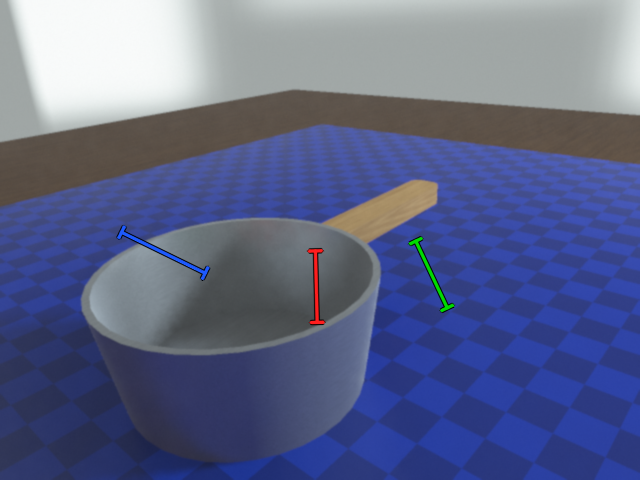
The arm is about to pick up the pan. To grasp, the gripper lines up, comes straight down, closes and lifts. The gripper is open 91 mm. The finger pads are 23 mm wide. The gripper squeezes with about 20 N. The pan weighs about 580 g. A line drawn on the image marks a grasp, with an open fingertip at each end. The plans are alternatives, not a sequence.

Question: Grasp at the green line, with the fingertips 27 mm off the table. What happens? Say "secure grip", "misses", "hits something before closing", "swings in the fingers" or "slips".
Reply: hits something before closing

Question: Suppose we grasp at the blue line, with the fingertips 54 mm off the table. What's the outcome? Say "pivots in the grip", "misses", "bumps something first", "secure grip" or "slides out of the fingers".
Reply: pivots in the grip
